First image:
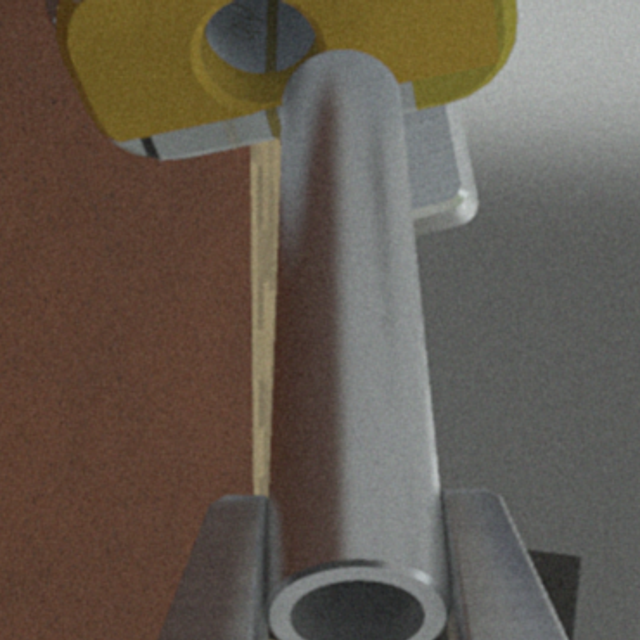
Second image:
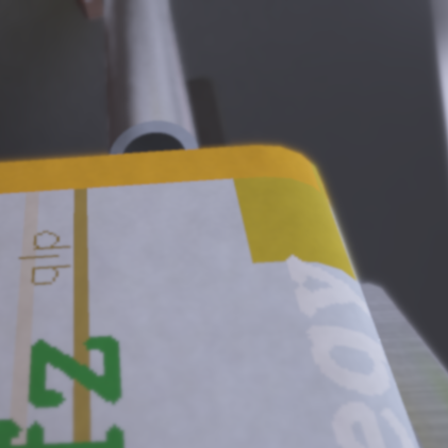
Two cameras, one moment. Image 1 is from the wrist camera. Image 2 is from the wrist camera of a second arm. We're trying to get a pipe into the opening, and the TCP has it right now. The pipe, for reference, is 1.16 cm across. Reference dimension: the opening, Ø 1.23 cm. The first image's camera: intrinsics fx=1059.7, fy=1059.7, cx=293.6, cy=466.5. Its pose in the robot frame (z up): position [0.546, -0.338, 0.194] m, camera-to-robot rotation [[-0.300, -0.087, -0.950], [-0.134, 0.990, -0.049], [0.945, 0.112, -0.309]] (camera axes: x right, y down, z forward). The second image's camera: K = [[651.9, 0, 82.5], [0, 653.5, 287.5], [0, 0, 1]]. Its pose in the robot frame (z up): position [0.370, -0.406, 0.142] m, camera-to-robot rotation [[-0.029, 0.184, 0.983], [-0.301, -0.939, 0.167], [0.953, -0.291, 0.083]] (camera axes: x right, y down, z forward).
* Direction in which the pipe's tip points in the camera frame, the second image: [-0.01, 0.72, -0.70]
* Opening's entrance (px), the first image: [258, 57]
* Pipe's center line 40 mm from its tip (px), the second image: [138, 24]
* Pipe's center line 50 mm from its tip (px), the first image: [353, 507]
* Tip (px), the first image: [341, 106]
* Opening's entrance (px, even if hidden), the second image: [91, 222]
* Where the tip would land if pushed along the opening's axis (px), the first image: [339, 50]

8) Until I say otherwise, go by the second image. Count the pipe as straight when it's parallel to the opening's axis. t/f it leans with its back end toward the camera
false

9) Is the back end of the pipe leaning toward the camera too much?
No
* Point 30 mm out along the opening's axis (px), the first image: [250, 257]
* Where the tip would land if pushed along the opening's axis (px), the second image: [160, 211]
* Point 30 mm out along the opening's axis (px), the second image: [88, 83]

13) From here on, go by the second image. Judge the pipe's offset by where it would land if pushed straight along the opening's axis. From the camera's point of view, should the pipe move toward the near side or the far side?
Toward the far side.
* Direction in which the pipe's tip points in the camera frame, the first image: [0.01, -0.76, 0.65]
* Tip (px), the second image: [153, 160]

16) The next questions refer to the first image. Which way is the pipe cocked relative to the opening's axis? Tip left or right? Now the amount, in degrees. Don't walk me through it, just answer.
Right, 1 deg
